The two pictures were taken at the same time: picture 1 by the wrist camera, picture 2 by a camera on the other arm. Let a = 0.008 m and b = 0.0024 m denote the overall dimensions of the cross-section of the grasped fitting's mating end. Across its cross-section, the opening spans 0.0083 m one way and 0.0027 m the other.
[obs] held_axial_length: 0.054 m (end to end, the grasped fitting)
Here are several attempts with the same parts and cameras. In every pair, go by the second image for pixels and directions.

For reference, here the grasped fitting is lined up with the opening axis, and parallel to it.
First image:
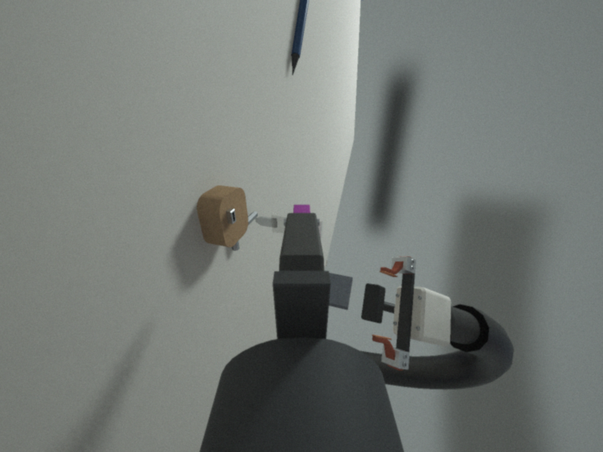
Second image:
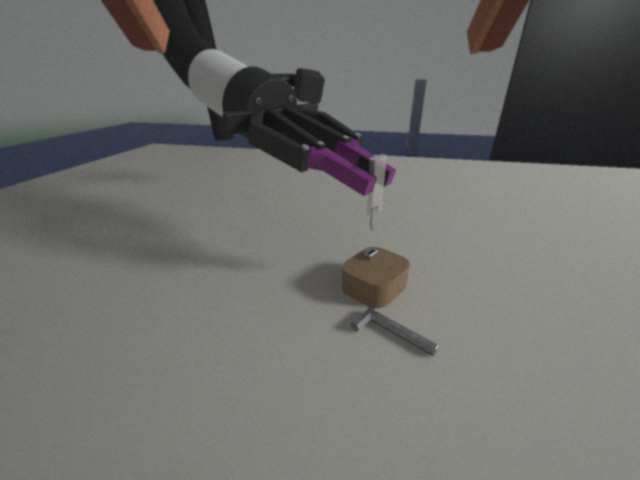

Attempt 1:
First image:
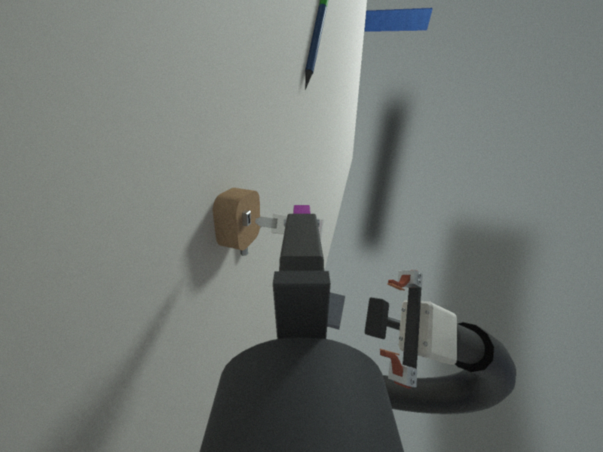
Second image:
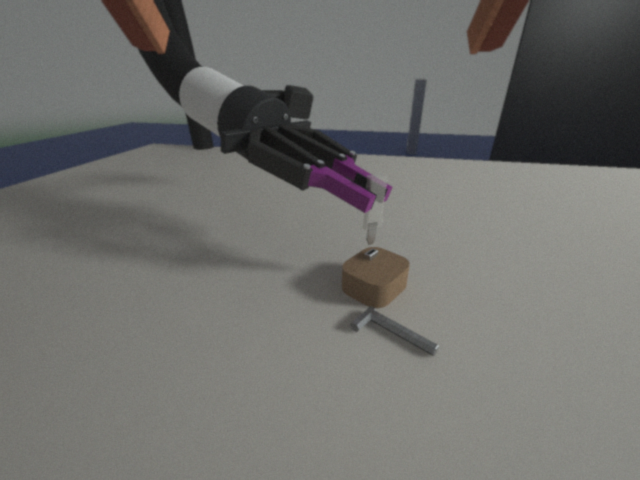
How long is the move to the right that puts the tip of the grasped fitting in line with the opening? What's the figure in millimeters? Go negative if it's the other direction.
+1.1
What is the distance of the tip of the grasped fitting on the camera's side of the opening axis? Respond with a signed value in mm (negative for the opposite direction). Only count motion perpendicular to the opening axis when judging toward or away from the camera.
-0.7
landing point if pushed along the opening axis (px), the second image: (369, 251)

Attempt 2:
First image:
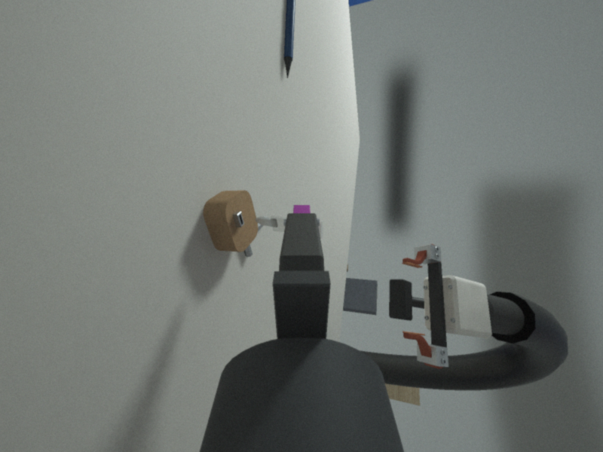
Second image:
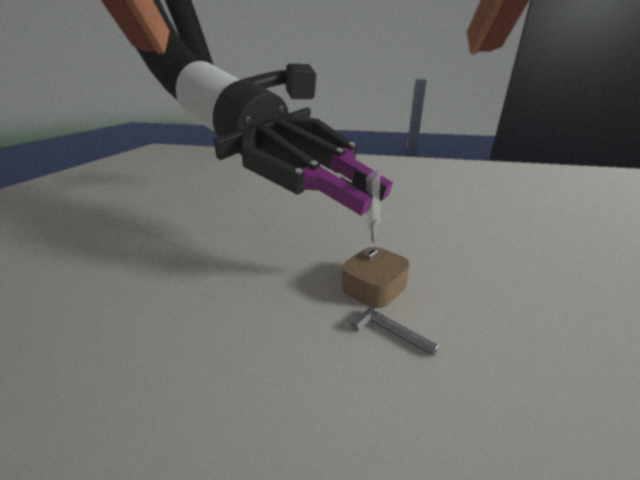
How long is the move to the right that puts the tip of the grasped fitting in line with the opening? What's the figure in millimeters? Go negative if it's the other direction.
-1.6
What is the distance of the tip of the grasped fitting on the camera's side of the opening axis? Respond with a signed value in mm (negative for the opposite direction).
+3.2
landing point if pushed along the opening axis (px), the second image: (373, 254)

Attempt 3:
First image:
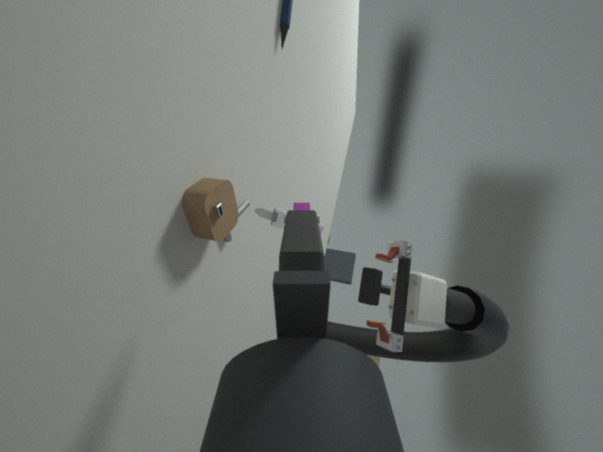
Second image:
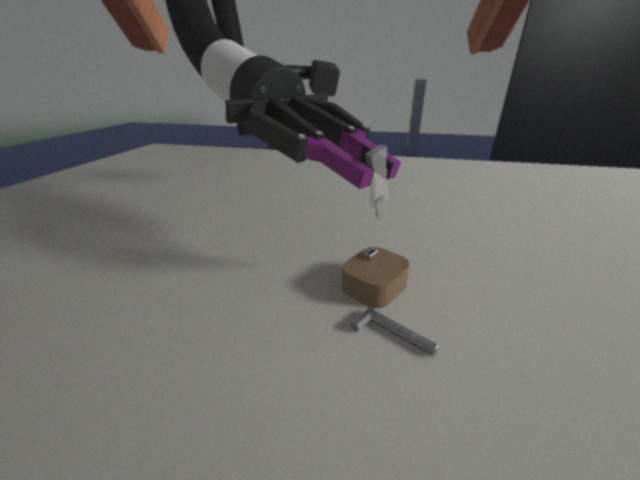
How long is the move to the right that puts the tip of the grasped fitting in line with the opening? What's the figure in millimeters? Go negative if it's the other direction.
-4.9
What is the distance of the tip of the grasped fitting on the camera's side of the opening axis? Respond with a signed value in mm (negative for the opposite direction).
-1.0
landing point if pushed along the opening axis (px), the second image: (377, 251)

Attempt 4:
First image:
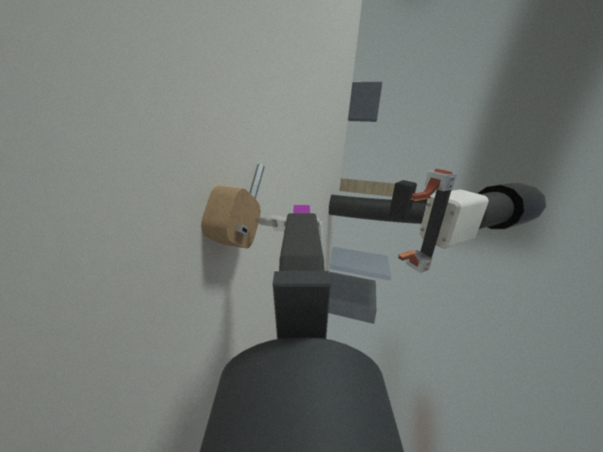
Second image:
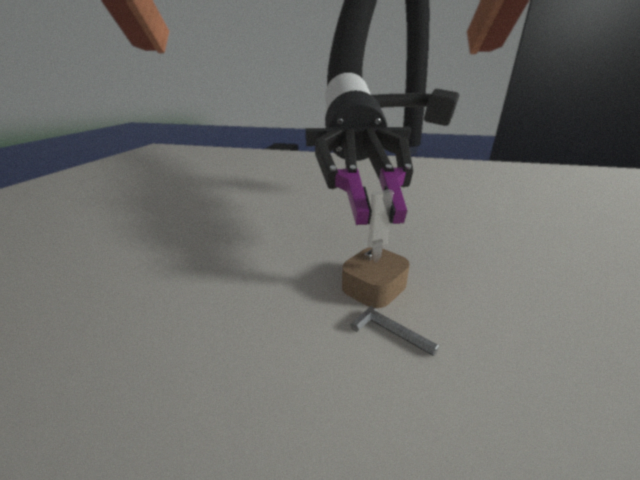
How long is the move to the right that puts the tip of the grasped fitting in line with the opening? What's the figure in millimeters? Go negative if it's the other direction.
-4.0
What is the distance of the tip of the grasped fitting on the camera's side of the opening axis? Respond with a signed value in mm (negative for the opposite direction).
+15.4
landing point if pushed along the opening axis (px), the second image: (375, 263)
